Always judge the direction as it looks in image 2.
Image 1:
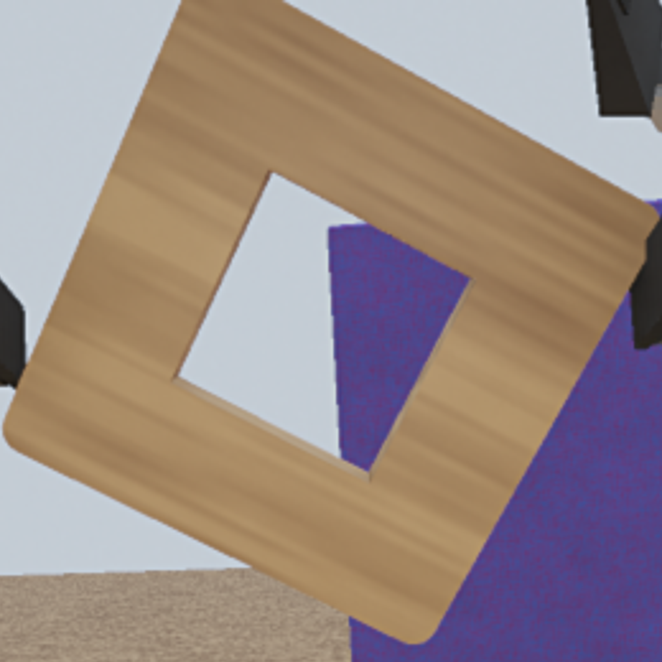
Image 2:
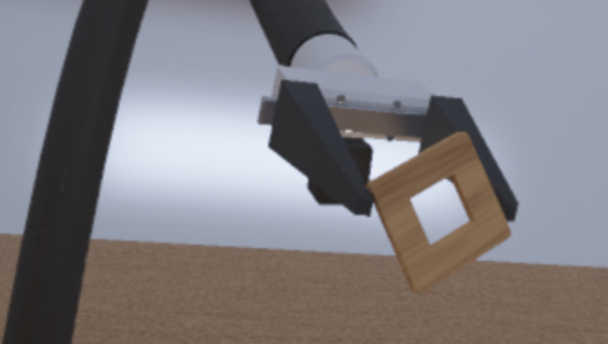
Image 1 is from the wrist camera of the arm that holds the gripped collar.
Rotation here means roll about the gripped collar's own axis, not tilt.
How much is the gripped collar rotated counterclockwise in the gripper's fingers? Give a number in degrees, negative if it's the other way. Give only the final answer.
30
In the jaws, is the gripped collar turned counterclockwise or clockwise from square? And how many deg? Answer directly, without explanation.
counterclockwise, 30°
